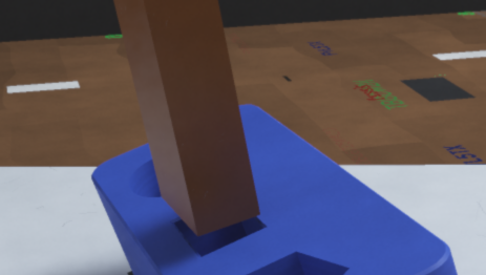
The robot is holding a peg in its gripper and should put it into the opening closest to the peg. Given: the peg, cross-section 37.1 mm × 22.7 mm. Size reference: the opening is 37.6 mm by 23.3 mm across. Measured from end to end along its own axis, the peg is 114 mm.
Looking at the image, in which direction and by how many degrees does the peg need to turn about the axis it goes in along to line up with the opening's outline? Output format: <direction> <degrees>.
clockwise 3
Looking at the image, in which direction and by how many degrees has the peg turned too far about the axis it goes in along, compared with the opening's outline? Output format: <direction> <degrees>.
counterclockwise 3
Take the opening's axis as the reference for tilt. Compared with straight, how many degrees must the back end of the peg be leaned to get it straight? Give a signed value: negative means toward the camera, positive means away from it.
+4°
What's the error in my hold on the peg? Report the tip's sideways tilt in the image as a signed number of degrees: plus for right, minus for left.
-8°
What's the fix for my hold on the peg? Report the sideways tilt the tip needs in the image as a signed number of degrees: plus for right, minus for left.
8°
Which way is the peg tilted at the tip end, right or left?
Left
